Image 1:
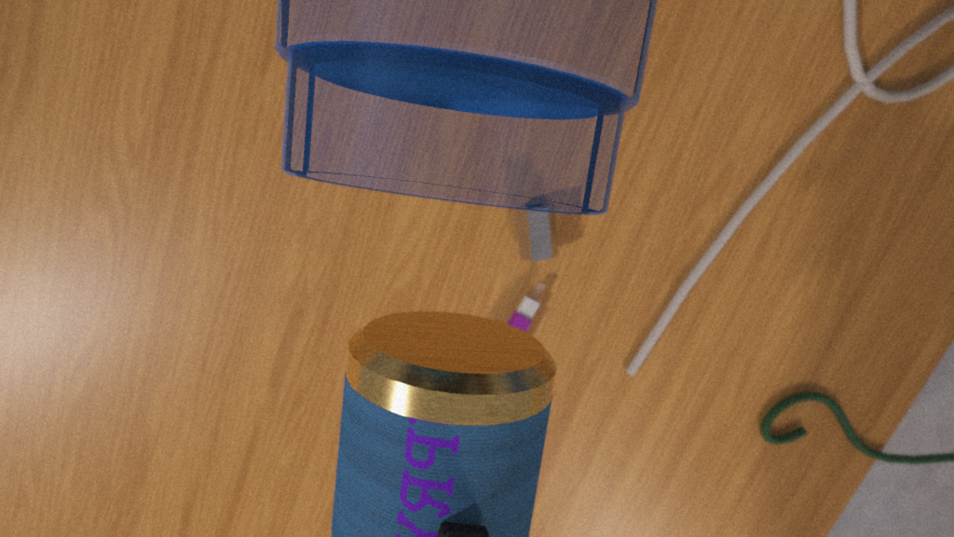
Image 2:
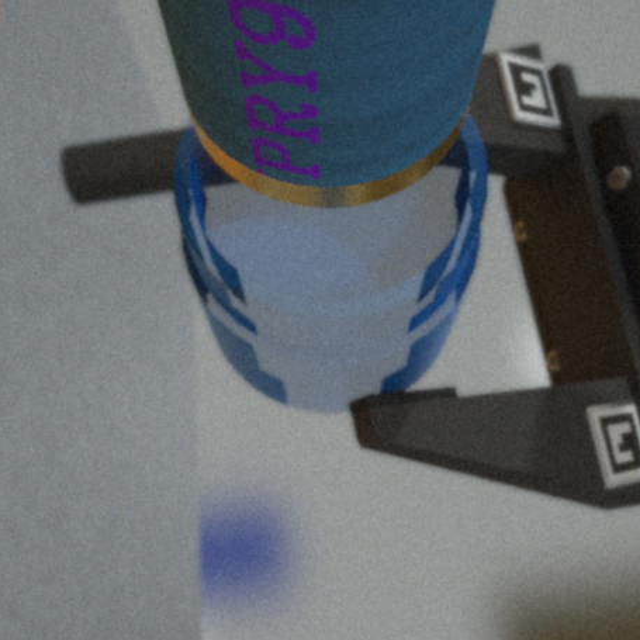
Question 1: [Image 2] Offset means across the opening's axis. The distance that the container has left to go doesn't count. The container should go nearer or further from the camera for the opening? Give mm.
Further, 4 mm.
